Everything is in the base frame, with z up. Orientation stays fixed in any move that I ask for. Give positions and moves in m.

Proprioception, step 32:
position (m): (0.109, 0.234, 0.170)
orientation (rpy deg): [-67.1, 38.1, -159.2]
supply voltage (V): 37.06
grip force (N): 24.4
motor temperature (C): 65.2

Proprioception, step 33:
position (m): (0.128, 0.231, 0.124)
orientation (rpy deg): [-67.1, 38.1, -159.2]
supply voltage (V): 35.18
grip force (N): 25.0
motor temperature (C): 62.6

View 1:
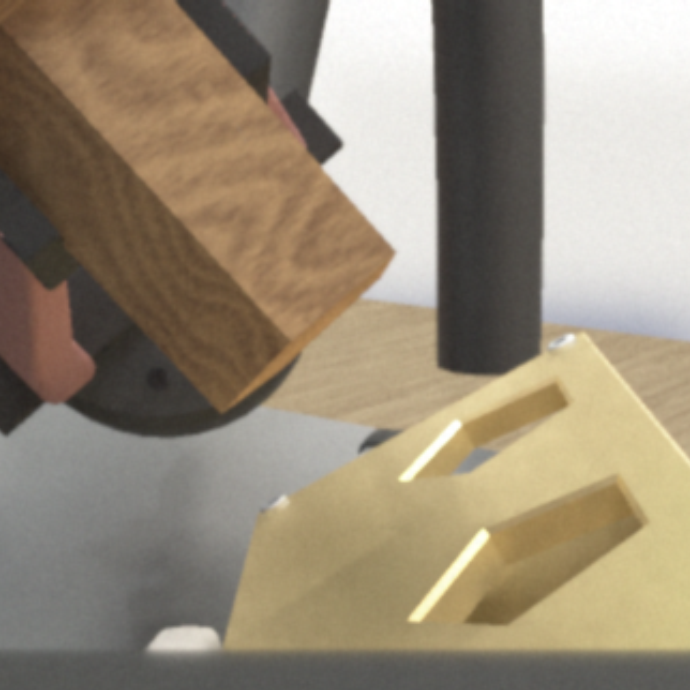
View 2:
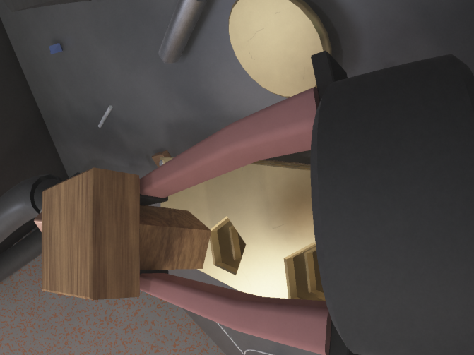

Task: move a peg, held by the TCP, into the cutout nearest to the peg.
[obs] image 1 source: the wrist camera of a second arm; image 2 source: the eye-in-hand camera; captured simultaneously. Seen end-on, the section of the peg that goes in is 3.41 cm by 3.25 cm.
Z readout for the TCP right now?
0.124

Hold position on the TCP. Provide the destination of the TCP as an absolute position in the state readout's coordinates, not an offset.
(0.128, 0.231, 0.124)
